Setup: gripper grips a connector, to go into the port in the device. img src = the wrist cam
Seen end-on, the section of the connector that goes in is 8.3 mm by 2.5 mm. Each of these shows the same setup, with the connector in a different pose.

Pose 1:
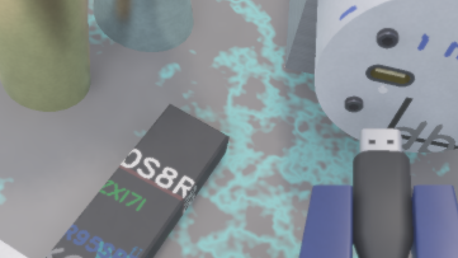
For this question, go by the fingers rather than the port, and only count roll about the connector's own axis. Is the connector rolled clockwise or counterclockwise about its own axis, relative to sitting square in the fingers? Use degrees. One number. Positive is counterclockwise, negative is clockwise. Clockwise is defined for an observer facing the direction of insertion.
-2
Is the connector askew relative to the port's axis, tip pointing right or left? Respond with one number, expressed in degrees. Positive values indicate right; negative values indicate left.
0
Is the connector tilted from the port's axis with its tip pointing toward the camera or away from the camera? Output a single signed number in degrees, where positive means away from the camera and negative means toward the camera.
0
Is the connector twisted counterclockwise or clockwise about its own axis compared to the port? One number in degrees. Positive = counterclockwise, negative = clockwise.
16
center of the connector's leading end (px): [380, 131]

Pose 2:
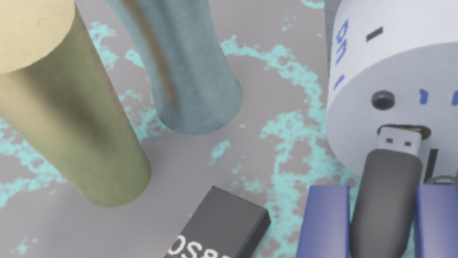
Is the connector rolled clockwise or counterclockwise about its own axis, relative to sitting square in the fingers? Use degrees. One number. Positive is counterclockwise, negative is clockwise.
0
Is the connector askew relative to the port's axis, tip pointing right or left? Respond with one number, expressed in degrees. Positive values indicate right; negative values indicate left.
10
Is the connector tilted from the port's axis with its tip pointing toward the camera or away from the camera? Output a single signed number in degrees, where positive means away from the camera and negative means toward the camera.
0
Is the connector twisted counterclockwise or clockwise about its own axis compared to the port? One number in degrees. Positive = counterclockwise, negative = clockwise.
0
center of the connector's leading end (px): [401, 132]

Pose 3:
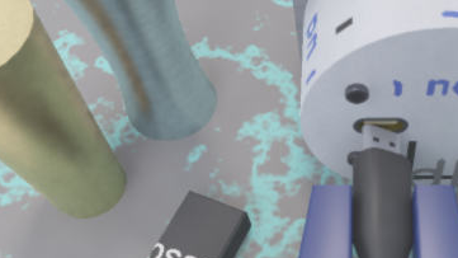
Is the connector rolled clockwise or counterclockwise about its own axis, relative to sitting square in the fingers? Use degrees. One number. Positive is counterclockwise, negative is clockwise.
-28
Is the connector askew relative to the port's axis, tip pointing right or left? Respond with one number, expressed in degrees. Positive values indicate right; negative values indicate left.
1
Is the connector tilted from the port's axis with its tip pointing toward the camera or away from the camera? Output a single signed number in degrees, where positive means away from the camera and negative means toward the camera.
0
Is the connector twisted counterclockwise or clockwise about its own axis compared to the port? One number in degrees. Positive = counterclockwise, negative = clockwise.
-28
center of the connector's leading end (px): [380, 131]

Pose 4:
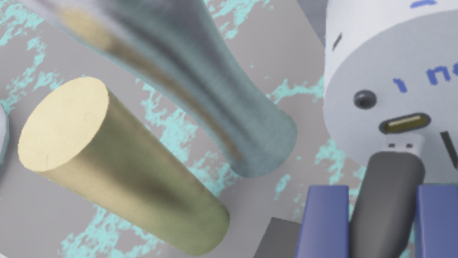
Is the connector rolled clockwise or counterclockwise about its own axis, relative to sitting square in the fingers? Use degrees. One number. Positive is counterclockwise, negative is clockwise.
15
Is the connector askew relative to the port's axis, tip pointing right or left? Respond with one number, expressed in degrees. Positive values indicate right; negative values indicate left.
14
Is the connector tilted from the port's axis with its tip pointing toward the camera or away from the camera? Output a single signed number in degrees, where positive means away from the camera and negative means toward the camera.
5
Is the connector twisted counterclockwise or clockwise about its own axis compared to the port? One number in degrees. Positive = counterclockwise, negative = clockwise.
-5
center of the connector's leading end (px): [405, 137]

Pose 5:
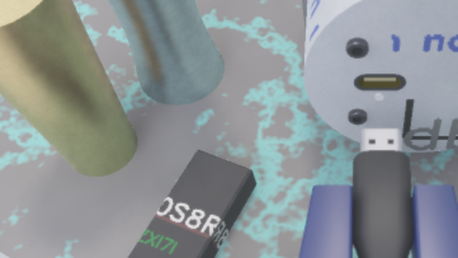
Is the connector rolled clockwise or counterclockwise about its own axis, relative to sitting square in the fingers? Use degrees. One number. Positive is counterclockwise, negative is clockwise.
0
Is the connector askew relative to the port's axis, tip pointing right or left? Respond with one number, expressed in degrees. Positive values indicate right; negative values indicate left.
0
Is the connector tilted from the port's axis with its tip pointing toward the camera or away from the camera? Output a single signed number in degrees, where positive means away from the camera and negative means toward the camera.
0
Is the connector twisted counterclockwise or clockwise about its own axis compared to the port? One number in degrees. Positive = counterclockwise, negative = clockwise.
0
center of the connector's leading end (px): [380, 131]
